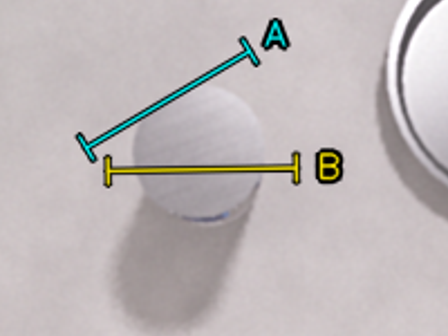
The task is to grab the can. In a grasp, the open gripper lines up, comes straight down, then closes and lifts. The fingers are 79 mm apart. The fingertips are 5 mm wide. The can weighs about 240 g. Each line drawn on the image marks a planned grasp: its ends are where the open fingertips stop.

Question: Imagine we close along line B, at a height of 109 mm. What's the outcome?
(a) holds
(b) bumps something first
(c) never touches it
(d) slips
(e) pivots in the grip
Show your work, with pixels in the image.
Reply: Open fingertips: [108, 171] and [296, 168]
Way in: clear.
The fingers overlap it by 25 mm from their tips.
Width at the pads: 51 mm
Once gripped, the pads press on it about 5° from head-on.
Weight: about 240 g
Center of mass: [205, 163], 6 mm horizontally from the middle of where it's gripped
The pads can hold that.
Answer: a
